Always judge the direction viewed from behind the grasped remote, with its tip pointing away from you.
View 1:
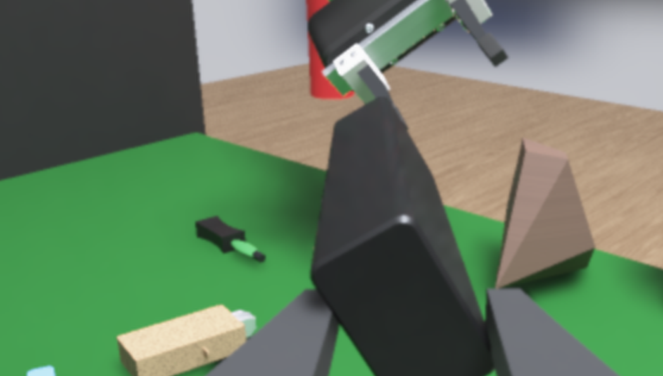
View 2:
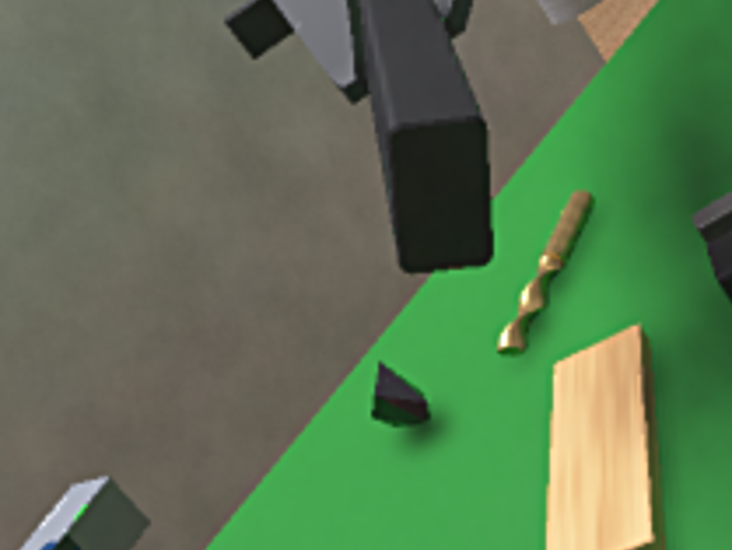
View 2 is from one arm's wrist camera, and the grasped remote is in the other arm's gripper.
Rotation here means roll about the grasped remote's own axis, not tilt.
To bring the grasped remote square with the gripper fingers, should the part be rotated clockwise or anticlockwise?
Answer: Clockwise
